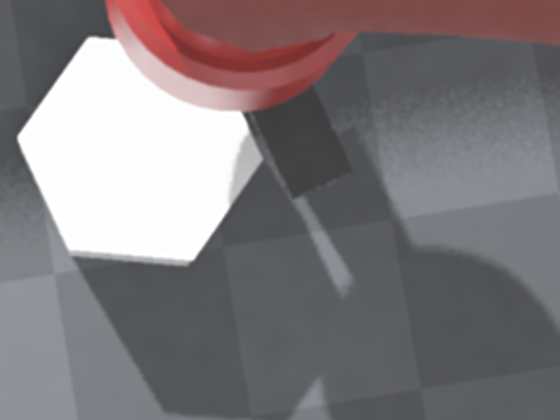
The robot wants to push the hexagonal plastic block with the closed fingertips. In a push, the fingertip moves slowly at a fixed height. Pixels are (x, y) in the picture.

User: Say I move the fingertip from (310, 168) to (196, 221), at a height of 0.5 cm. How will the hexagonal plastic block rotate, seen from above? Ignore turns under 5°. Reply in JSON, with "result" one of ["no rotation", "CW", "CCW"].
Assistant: {"result": "CW"}

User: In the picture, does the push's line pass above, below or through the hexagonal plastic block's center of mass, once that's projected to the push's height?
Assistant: Below it

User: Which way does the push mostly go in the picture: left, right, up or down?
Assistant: left
